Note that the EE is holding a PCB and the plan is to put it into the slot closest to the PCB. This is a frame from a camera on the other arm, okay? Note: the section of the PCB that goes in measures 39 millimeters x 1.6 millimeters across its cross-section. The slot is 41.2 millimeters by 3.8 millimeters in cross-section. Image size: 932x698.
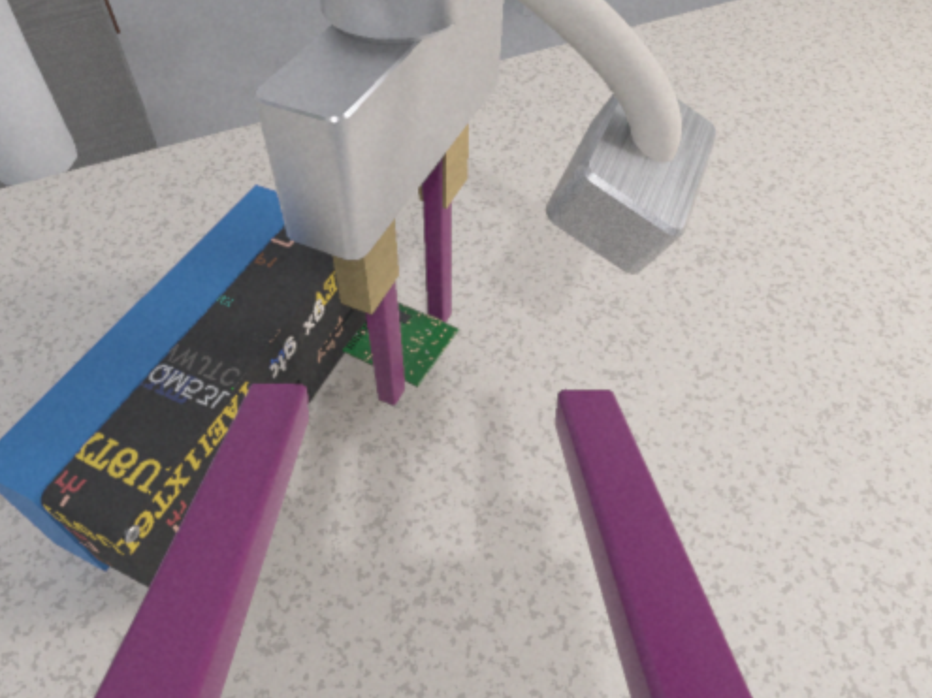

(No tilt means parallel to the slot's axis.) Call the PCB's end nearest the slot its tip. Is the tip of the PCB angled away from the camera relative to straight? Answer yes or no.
yes
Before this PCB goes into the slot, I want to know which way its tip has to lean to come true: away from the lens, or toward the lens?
Toward the lens
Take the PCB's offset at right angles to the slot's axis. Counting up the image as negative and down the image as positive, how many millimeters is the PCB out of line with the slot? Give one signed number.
-3.5 mm
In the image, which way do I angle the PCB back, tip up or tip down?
Tip down
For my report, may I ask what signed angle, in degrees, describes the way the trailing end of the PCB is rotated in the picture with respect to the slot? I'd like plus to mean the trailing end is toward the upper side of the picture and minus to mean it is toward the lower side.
-3.7°
